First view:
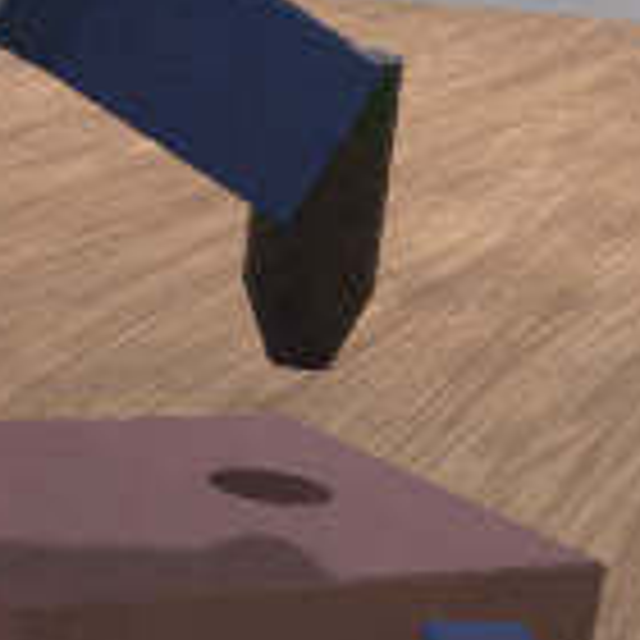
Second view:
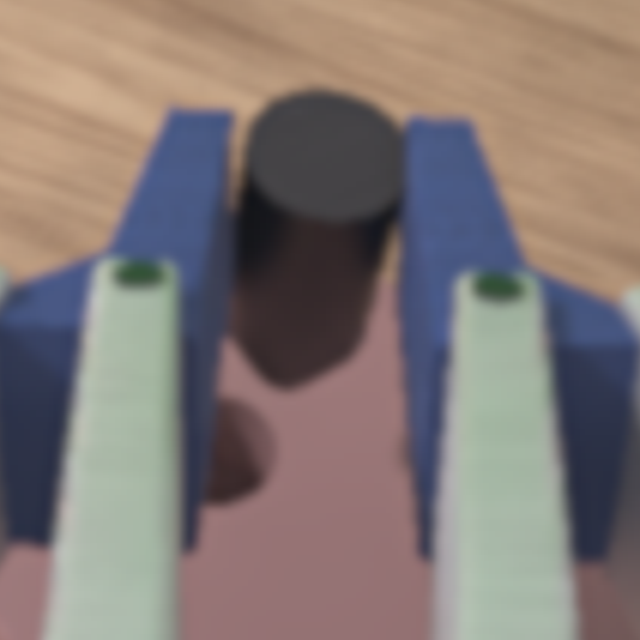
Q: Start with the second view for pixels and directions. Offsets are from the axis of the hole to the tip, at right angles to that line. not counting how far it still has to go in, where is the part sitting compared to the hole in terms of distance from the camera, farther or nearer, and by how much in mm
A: farther, 2 mm

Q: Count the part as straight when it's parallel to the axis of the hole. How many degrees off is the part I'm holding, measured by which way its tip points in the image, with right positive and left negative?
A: -3°

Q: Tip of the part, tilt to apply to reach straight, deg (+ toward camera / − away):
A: 2°

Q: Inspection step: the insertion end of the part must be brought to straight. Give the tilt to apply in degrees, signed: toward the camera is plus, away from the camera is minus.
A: 2°

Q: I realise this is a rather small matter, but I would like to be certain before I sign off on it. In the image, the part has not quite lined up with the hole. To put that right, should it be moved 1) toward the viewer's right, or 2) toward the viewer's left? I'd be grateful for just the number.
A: 2

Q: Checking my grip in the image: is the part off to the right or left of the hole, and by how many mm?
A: Right, 9 mm

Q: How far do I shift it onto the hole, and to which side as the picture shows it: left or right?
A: 9 mm to the left
